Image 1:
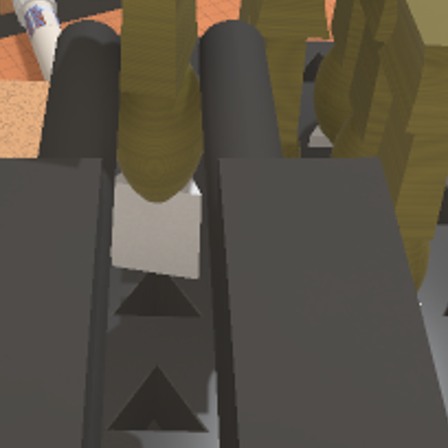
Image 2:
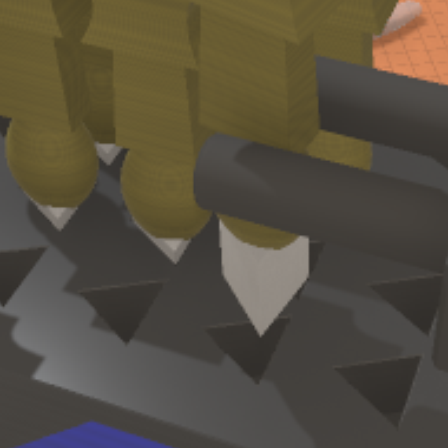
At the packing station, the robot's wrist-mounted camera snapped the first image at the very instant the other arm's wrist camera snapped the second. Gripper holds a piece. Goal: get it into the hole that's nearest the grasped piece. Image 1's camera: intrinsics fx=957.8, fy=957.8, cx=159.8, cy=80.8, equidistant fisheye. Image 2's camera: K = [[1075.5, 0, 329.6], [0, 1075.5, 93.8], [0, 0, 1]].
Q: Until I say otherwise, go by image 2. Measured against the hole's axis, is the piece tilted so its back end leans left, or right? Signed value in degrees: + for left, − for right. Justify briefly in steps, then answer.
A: Lower end at [263, 297]
50 mm back along its center line: [258, 115]
If it were straight, that would be at [263, 108]
The difference has a component of 4.2 px left
At about 5.74 px/mm, that's 4.2 / 5.74 = 0.7 mm
Its back end leans asin(0.7 / 50) = 1° that way, so its lower end points right
So: 1
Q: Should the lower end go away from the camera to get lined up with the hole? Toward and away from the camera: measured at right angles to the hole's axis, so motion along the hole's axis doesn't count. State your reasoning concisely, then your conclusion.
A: Image 2: lower end at [263, 297], hole at [250, 342]
Image 1: lower end at [160, 255], hole at [157, 296]
Let g be the gap along the axis, d the offset away from image 2's camera, and s the offset to the right in image 2
s ≈ 2.9 mm
In image 2 it looks 8.8 mm out along the axis: 0.62 g + 0.78 d - 0.01 s = 8.8
In image 1 it looks 0.1 mm across the axis (right is positive): 0.91 d + 0.41 s = 0.1
Solving: g = 15.7 mm, d = -1.2 mm
So: Yes
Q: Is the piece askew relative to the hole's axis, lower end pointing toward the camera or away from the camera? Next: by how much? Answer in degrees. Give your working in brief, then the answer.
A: Lower end at [263, 297]
50 mm back along its center line: [258, 115]
If it were straight, that would be at [263, 108]
The difference has a component of 6.5 px toward the camera
At about 3.66 px/mm, that's 6.5 / 3.66 = 1.8 mm
Its back end leans asin(1.8 / 50) = 2° that way, so its lower end points away from the camera
So: Away, 2°
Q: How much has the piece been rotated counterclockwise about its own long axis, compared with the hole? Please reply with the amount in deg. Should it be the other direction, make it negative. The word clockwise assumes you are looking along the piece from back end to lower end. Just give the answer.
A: -12
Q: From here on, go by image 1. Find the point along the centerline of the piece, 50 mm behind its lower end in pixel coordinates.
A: [160, 49]
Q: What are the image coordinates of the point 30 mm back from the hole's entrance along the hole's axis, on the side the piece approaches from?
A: [162, 193]
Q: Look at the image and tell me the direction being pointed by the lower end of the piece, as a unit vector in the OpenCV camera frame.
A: [0.00, 0.82, 0.57]
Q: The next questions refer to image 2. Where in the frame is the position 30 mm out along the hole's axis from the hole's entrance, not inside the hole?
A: [248, 245]
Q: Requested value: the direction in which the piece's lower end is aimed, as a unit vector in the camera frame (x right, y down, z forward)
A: [-0.02, 0.76, 0.65]
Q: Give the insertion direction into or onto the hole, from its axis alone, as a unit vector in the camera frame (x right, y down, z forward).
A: [-0.04, 0.78, 0.63]
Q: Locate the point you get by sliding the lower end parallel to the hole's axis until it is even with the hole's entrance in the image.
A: [264, 346]
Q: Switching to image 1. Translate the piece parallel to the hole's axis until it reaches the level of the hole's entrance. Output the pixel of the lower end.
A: [157, 306]
